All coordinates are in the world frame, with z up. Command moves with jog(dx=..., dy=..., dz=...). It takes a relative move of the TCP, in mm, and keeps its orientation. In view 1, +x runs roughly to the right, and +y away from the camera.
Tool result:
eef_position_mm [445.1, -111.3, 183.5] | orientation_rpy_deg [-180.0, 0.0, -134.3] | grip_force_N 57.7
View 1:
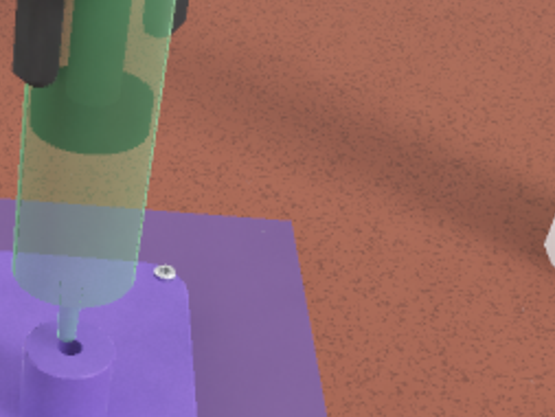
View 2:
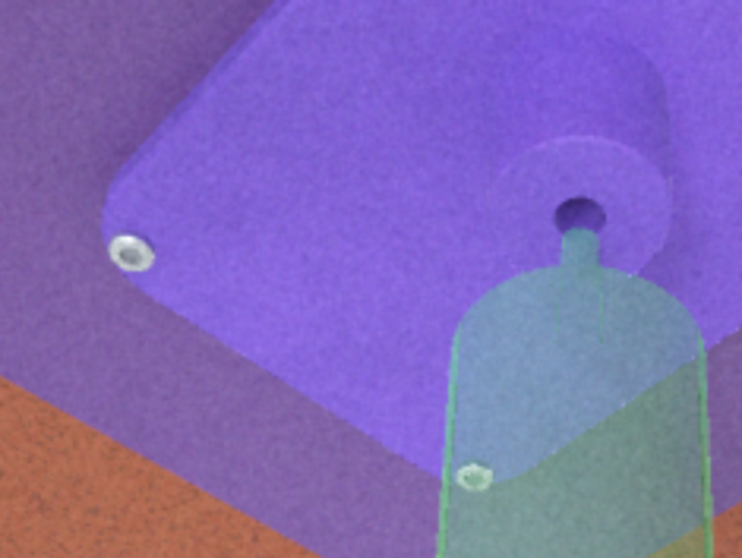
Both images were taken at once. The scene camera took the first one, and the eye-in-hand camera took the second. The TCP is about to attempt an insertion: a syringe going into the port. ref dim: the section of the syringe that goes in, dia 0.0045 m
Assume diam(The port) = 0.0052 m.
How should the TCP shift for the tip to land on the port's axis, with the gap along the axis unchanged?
jog(dx=0.9, dy=-0.8, dz=0.0)
